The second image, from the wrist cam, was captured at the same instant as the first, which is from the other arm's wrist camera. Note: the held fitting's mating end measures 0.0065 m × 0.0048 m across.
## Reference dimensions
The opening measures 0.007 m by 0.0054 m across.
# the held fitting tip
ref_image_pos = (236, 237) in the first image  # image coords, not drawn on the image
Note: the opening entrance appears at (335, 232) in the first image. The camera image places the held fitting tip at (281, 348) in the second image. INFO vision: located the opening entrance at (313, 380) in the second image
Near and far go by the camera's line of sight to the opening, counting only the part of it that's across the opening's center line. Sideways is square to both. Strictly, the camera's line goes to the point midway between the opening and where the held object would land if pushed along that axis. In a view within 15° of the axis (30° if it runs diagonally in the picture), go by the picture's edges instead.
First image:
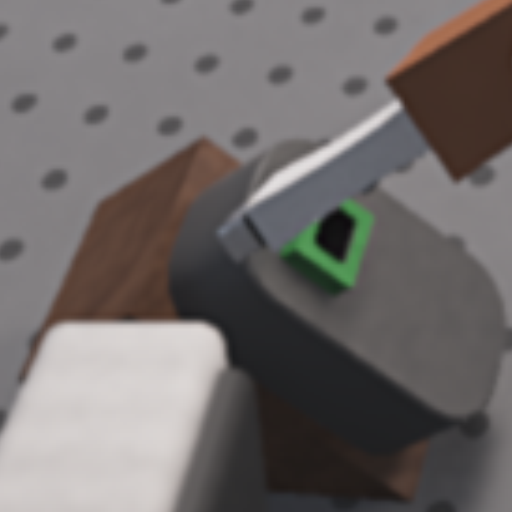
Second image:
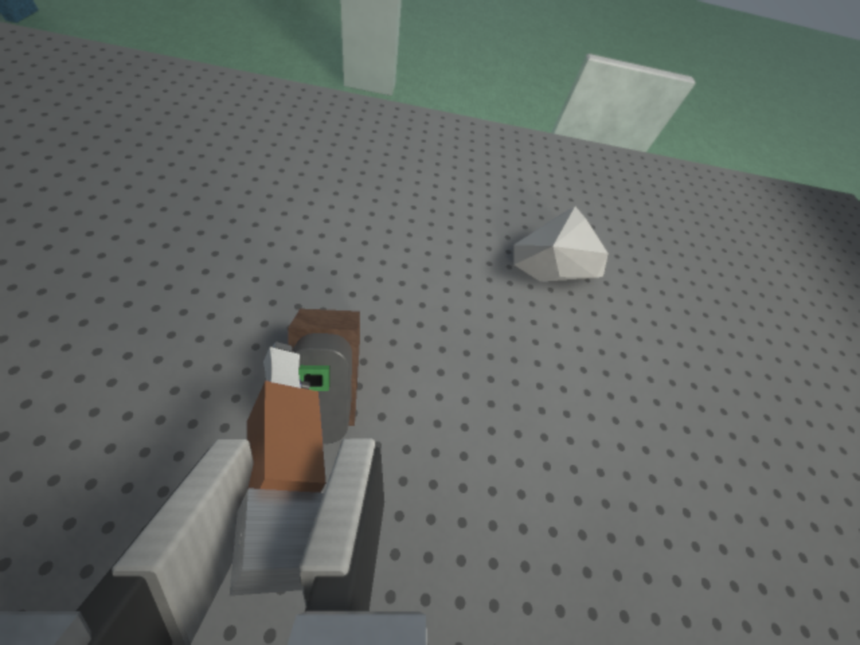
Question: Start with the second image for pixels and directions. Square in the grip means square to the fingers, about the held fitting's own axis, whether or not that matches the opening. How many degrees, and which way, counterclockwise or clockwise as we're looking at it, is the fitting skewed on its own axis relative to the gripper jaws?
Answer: 31.1 degrees clockwise
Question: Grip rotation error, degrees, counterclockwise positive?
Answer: -31.1°
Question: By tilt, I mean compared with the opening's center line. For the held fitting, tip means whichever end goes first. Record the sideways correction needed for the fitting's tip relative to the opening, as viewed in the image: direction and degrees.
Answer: Right, 15.2°
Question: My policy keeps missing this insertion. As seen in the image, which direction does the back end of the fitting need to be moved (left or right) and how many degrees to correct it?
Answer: Left, 15.2 degrees
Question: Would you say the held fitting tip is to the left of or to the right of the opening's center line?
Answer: Left
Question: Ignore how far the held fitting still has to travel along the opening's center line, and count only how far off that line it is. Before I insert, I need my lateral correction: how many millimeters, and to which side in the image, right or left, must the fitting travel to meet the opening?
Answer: 16 mm, right
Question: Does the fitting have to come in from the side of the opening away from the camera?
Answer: No
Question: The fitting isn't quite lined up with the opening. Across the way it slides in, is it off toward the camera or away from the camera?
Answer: toward
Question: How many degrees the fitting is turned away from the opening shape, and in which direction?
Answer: 23.2° clockwise
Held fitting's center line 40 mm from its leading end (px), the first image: (486, 78)
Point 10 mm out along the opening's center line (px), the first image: (384, 204)
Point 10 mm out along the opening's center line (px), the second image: (309, 394)
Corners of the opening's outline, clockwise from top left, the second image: (304, 374), (322, 374), (322, 386), (304, 386)
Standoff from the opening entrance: 2 mm
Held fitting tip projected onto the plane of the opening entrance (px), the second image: (282, 346)
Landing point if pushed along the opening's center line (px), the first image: (226, 243)
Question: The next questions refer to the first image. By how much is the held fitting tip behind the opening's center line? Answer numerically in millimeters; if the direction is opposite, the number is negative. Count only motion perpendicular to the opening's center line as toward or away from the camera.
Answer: -17
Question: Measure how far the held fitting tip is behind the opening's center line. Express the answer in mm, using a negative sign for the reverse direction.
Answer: -17
